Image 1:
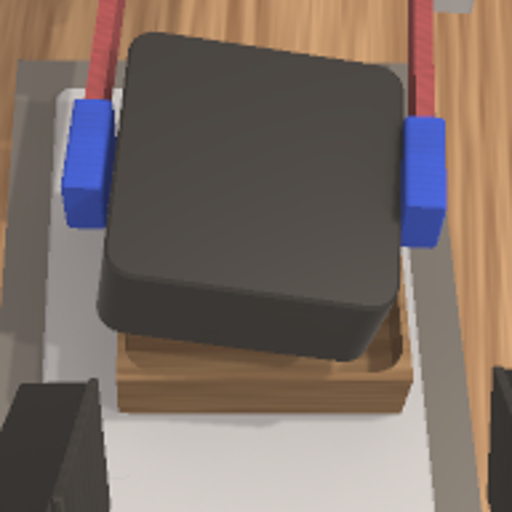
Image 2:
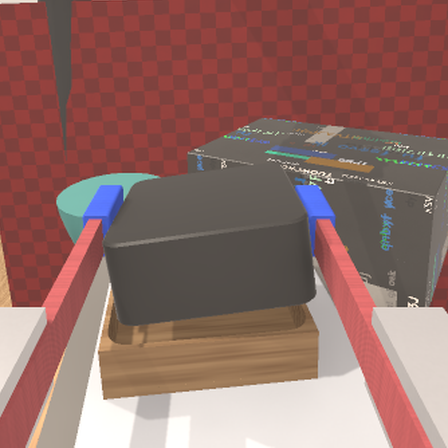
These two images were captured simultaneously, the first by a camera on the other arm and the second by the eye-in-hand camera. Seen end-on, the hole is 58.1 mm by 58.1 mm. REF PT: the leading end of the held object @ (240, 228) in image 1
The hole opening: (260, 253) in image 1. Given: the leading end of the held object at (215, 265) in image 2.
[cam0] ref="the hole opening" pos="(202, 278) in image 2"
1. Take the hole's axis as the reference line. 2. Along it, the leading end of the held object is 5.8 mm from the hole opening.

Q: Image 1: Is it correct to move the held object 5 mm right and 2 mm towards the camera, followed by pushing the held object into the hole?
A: Not yet. Tilt the held object's back end 6° left and 3° away from the camera, pivoting on its bottom. Roll it 5° counterclockwise, as seen from its back end. Then make that move, and push it straight in.
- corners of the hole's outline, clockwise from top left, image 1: (128, 143), (384, 145), (405, 372), (124, 371)
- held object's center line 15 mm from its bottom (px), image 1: (252, 190)
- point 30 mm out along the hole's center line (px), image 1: (271, 167)
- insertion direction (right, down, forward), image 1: [-0.02, 0.45, 0.89]
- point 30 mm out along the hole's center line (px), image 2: (198, 196)
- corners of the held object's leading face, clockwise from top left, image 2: (145, 240), (285, 221), (318, 302), (117, 328)
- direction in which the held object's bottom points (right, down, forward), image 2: [0.14, 0.97, 0.19]
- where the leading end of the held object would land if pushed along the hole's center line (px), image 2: (216, 281)
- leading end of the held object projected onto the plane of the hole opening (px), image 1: (239, 243)
